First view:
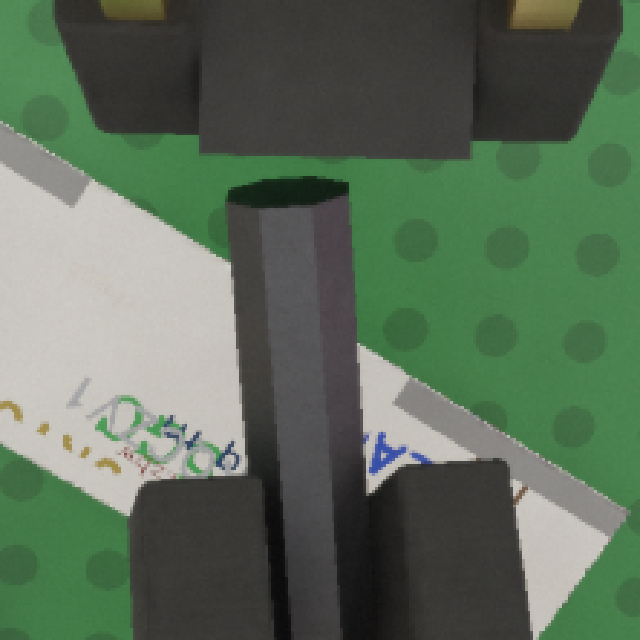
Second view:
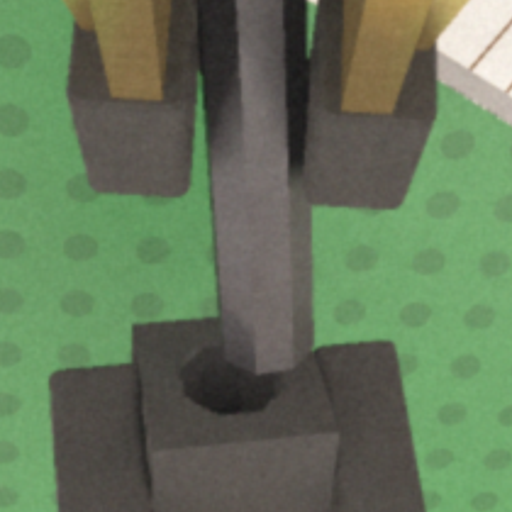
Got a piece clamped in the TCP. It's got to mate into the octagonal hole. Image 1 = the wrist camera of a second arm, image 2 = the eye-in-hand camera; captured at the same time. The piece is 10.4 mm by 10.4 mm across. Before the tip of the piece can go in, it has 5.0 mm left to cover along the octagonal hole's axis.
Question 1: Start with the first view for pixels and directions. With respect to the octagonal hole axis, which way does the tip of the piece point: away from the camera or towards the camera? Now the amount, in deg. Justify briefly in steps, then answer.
Tip at [287, 191]
30 mm back along its center line: [310, 515]
If it were straight, that would be at [282, 522]
The difference has a component of 6.3 px away from the camera
At about 4.58 px/mm, that's 6.3 / 4.58 = 1.4 mm
Its tail end leans asin(1.4 / 30) = 3° that way, so its tip points towards the camera
Final answer: towards, 3°

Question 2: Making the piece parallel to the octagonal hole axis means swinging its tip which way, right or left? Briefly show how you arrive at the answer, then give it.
Tip at [287, 191]
30 mm back along its center line: [310, 515]
If it were straight, that would be at [282, 522]
The difference has a component of 28.4 px right
At about 11.2 px/mm, that's 28.4 / 11.2 = 2.5 mm
Its tail end leans asin(2.5 / 30) = 5° that way, so its tip points left
Final answer: right

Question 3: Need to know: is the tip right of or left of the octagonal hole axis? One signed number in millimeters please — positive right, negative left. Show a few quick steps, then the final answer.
Tip at [287, 191], octagonal hole at [335, 135]
Gap along the axis ≈ 5.0 mm
Pushed straight in, it lands at [288, 134]
Its miss has a component of 46.8 px left
Scale that way ≈ 11.77 px/mm
Offset = 46.8 / 11.77 = 4.0 mm
Final answer: -4.0

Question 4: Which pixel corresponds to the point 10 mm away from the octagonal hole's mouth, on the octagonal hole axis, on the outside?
[332, 249]

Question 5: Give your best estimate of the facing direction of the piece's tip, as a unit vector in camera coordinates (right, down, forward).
[-0.06, -0.97, -0.22]

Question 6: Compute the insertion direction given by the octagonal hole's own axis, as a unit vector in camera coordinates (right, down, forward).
[0.02, -0.99, -0.17]

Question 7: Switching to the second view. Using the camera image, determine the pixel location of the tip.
[266, 341]

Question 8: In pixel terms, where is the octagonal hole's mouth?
[231, 375]

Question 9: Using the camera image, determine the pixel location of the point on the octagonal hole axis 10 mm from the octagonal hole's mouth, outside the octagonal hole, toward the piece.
[234, 311]

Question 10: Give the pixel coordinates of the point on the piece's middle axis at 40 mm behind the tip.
[252, 34]

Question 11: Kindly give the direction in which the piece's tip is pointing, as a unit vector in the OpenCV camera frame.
[0.04, 0.82, 0.57]

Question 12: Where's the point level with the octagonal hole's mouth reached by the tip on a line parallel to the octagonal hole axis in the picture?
[264, 372]
